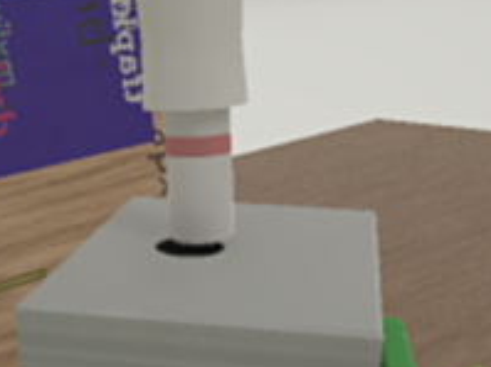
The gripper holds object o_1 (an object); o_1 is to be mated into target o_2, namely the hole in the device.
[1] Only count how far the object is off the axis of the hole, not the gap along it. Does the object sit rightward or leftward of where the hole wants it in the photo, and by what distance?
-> Rightward, 2 mm

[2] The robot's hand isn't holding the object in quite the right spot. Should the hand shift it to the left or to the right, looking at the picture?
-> It should shift it to the left.

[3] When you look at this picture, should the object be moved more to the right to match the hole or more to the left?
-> left

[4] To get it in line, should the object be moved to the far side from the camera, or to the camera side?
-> To the camera side, 3 mm.

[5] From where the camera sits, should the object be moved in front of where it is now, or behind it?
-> in front

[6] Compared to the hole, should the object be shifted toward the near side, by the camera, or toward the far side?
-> Toward the near side, 3 mm.

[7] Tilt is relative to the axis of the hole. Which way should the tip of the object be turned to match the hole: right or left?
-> Left

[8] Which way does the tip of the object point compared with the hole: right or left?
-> Right

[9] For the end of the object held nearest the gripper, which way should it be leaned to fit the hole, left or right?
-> right
